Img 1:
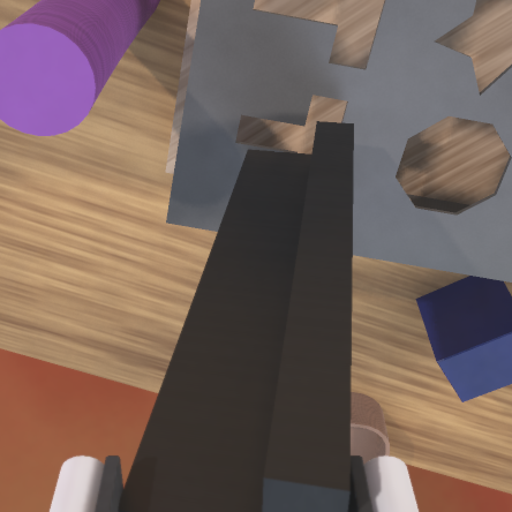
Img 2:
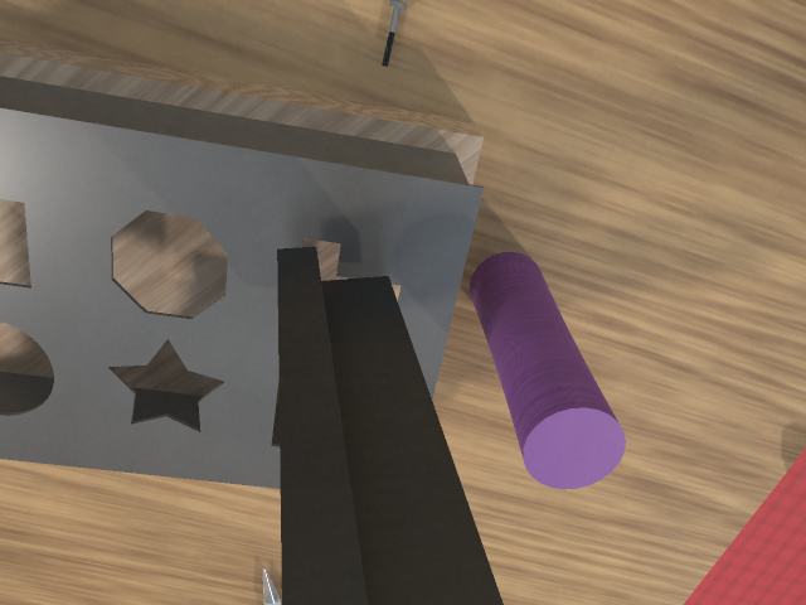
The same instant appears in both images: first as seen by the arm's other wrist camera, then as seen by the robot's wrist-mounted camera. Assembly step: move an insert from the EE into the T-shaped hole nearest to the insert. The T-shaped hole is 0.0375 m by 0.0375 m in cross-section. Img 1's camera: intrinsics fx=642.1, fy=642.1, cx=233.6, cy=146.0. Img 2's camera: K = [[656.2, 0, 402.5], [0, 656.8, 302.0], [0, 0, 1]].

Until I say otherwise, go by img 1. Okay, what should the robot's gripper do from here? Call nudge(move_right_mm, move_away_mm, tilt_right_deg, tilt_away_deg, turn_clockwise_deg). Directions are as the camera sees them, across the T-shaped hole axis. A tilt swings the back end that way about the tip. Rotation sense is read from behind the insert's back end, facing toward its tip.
nudge(-3.0, -6.1, 7, 2, 10)

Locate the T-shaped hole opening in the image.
x=287, y=137

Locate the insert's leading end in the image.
x=298, y=167

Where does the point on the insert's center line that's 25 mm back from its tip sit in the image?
x=291, y=200

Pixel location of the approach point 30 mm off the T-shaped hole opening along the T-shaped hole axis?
x=290, y=176

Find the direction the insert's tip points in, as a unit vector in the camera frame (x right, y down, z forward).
[0.17, -0.41, 0.90]

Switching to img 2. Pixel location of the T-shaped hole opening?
x=348, y=292

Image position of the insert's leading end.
x=336, y=294

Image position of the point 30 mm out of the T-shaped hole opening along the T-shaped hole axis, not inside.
x=345, y=333

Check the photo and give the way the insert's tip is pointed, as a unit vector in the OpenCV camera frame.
[-0.17, -0.47, 0.87]

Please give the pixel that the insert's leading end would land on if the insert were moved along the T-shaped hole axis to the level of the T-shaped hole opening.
x=337, y=278

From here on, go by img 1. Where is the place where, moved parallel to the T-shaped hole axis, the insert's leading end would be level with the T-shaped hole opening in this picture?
x=296, y=151
